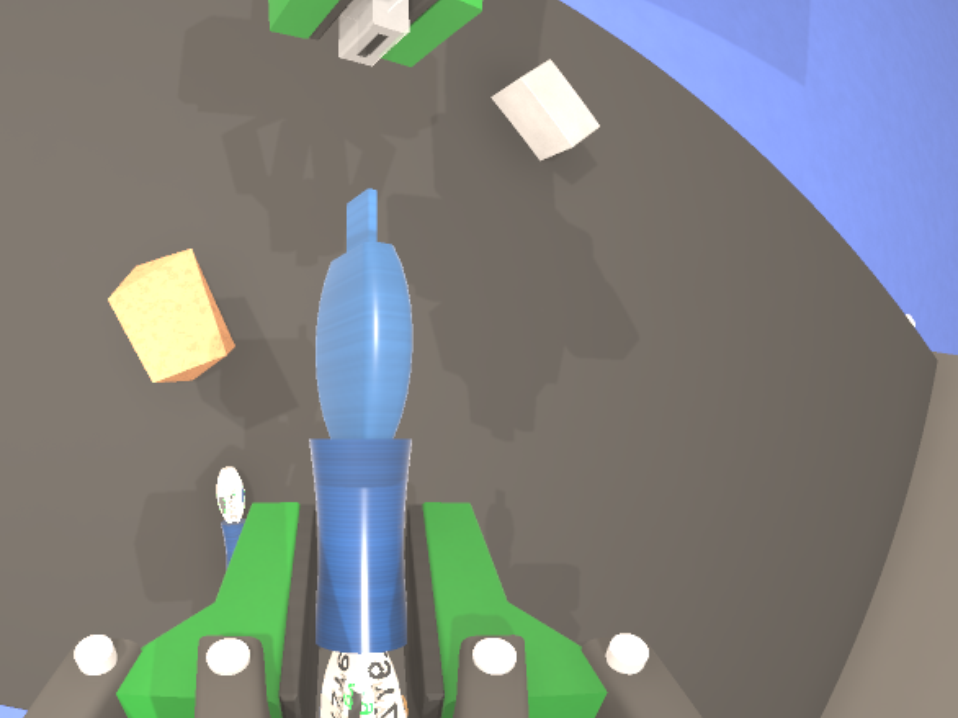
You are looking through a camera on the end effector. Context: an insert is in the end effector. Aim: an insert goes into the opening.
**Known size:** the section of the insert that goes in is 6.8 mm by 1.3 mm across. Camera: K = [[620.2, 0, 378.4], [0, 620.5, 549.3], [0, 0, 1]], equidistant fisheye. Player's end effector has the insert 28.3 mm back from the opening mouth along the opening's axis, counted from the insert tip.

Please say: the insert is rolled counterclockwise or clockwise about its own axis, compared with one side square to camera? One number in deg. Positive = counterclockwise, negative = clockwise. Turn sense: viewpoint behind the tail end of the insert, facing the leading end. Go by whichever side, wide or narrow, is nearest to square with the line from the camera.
-27.1
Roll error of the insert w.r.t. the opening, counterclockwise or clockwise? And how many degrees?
0.0°
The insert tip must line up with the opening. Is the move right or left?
right
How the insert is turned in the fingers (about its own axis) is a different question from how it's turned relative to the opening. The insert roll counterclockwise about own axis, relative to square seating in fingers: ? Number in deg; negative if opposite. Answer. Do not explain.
-27.2
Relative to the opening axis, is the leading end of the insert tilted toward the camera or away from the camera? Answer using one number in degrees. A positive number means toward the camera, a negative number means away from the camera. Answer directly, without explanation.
0.1
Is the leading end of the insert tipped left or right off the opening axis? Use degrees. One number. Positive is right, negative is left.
-0.2
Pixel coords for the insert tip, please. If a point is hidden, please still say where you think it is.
x=361, y=196
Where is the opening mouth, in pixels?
x=372, y=46
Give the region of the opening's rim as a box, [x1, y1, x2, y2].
[357, 33, 388, 57]
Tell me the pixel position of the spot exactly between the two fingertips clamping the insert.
x=361, y=560
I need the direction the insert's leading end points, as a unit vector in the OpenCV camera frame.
[0.00, -0.98, -0.17]
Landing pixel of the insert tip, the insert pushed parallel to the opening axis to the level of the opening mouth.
x=363, y=44
